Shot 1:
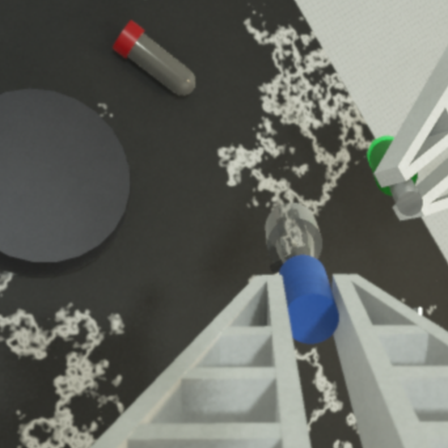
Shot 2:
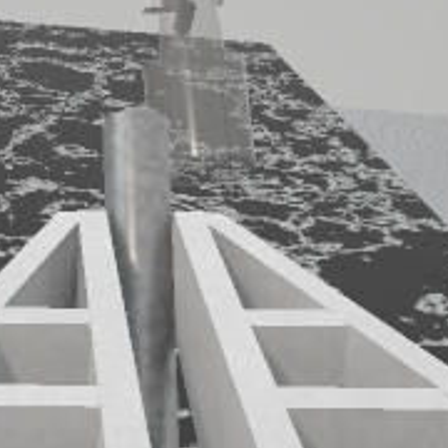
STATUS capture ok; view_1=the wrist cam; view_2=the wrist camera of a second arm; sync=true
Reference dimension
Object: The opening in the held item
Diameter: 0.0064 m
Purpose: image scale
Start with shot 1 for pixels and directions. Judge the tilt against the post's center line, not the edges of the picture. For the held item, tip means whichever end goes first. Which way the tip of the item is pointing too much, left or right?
It points too much to the left.

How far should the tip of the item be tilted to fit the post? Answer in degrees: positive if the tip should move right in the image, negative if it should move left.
+7°

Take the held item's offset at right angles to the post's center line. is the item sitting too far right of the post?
no

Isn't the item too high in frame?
No

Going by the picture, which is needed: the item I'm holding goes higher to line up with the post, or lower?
higher

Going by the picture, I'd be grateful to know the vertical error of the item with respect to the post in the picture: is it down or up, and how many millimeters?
Down, 5.0 mm
